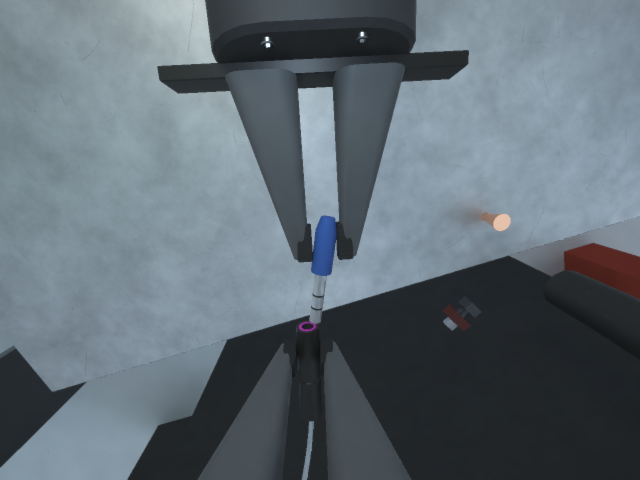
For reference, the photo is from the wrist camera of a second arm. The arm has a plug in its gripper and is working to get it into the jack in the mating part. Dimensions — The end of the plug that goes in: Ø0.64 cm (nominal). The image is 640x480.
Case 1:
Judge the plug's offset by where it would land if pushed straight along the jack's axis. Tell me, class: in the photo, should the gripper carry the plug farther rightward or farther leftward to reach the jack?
It should carry it farther leftward.
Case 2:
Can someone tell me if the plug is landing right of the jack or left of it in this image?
It's landing right of it.
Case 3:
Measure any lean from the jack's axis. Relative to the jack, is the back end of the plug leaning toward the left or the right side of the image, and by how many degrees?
Toward the right side, 8 degrees
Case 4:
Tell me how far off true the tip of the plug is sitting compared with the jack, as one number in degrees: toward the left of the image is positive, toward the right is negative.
8°
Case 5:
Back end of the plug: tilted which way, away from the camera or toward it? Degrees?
Toward the camera, 4°
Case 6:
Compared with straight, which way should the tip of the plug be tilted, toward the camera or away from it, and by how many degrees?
Toward the camera, 4°
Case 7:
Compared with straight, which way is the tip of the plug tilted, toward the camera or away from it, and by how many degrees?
Away from the camera, 4°
